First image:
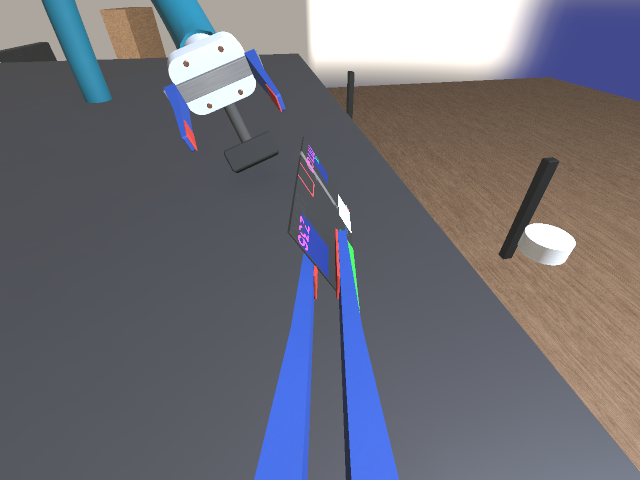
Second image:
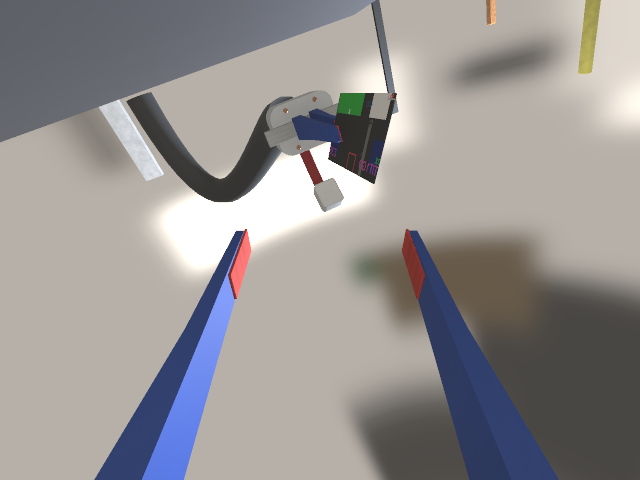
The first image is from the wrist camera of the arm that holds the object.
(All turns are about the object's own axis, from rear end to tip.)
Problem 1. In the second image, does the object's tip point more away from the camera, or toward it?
Toward
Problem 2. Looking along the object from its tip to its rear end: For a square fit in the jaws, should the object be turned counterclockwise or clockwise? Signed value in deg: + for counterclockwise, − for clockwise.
+30
